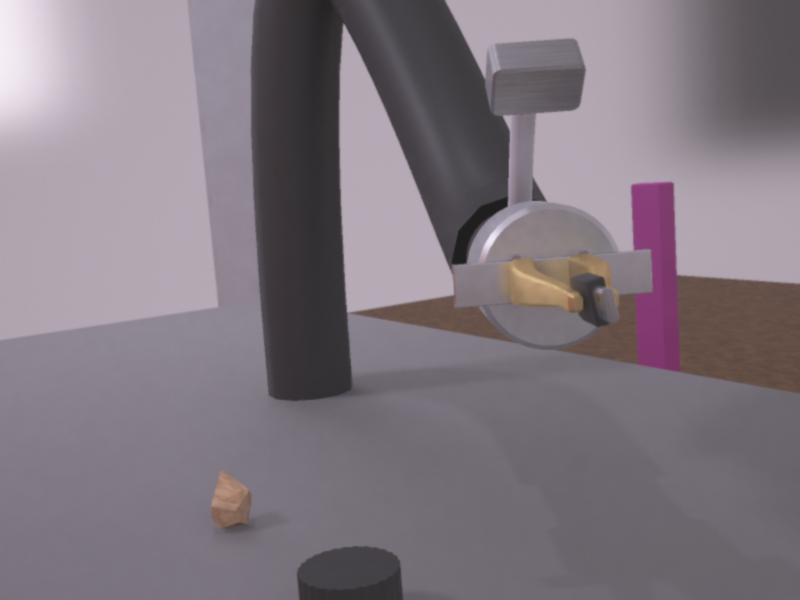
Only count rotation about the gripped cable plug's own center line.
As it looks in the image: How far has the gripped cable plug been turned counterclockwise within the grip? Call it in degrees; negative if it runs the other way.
+11

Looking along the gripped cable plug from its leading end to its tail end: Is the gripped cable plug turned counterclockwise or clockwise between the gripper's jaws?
Counterclockwise
